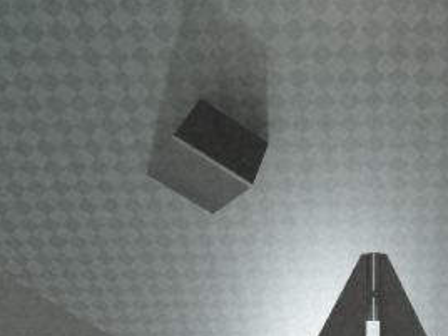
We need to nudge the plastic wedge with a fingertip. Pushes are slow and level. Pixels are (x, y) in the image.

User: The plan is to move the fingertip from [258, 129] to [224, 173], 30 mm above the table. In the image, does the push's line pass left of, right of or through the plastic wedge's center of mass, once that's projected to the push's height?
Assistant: Right of it

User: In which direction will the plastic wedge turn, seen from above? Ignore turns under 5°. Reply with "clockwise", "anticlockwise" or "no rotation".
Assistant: clockwise
